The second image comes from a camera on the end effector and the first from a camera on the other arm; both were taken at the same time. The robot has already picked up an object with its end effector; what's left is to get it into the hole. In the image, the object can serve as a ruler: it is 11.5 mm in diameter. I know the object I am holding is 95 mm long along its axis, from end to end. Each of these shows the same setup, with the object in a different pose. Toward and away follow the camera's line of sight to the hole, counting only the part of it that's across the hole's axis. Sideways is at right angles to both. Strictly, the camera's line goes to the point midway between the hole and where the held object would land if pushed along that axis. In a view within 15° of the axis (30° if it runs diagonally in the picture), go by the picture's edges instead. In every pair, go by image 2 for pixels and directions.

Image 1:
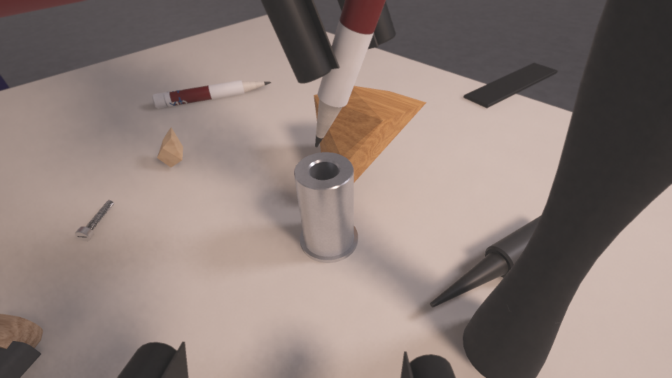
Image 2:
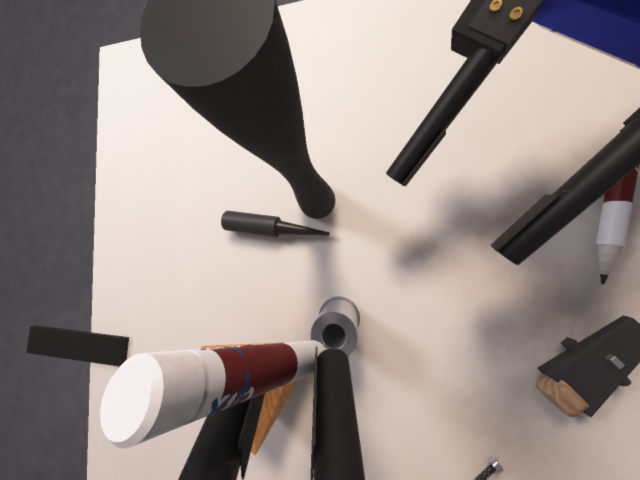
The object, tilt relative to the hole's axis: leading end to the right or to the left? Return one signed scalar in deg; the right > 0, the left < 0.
16

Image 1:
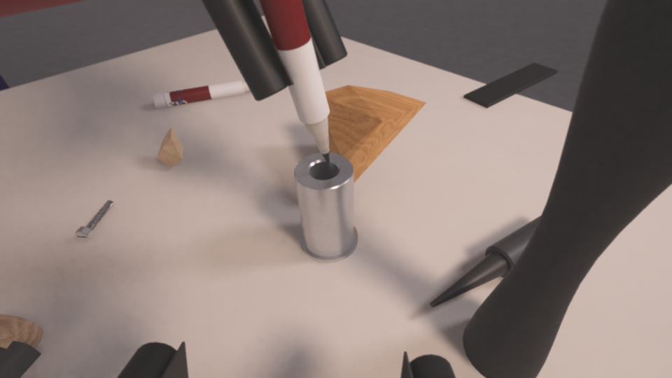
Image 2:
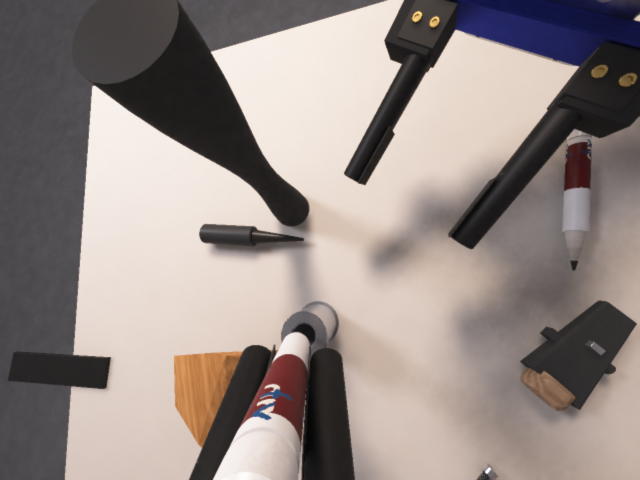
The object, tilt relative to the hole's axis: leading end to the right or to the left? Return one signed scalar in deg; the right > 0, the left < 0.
-10

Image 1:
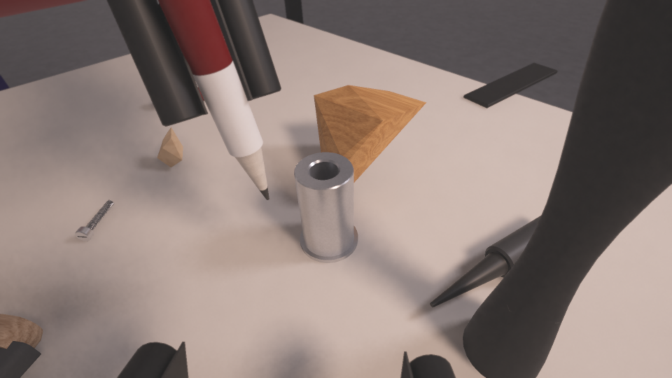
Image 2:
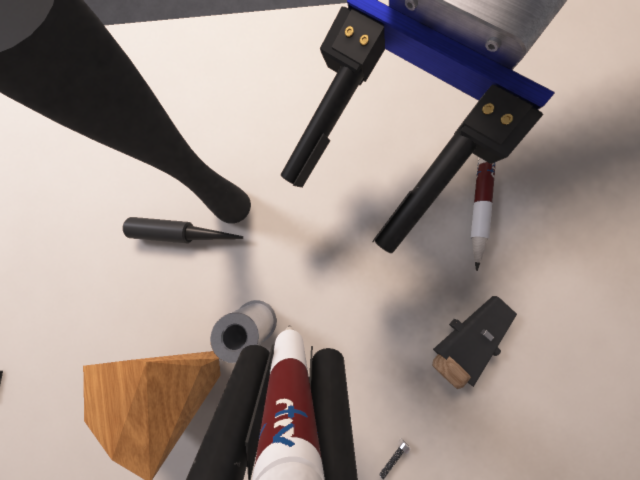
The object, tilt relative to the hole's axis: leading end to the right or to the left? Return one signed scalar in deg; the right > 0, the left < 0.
-6

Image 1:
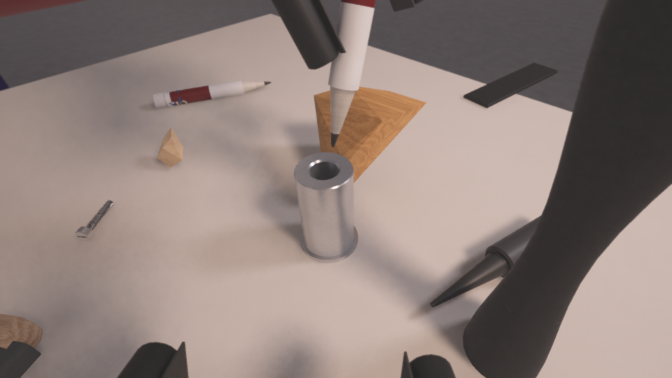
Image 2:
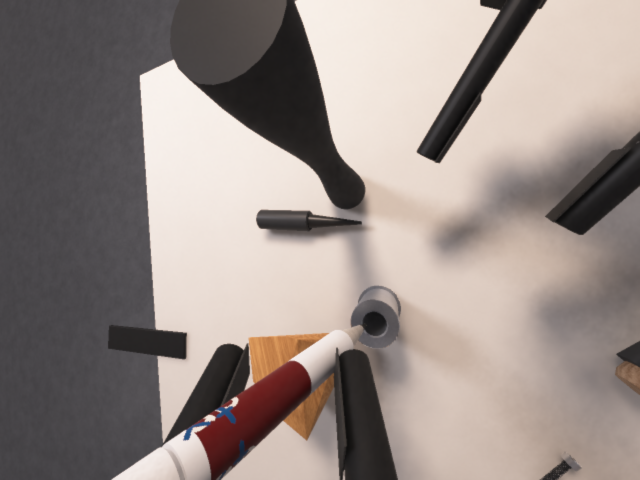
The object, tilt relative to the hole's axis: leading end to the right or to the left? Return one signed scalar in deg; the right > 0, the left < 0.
16

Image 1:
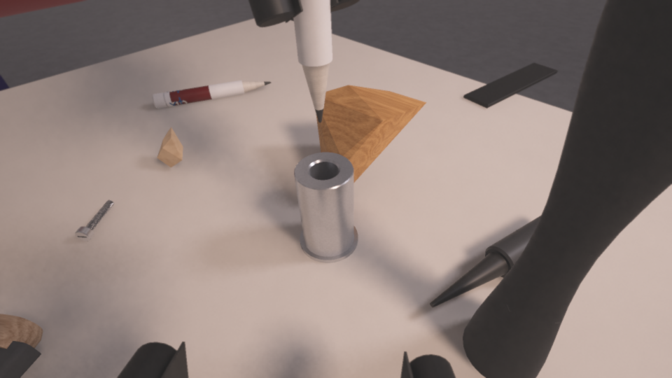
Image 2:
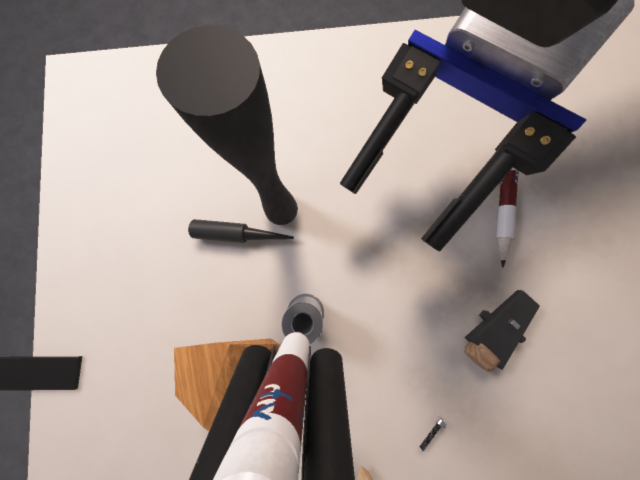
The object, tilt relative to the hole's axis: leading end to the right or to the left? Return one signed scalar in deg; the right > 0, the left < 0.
0

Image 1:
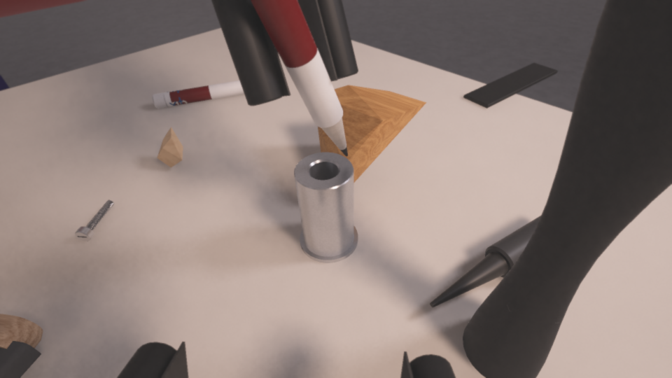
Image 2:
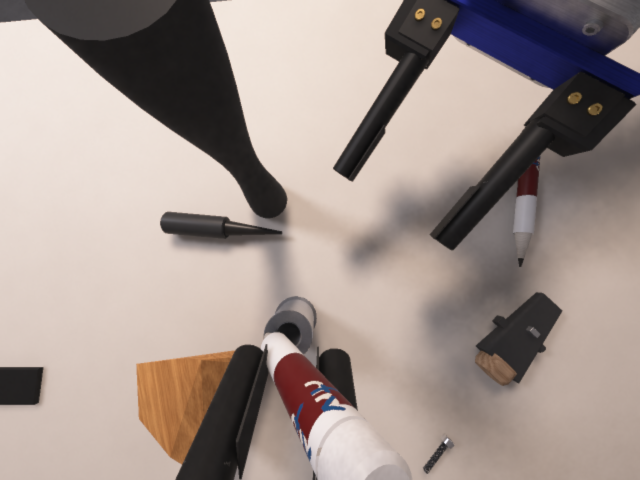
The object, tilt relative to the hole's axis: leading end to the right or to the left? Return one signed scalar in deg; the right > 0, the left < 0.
-17
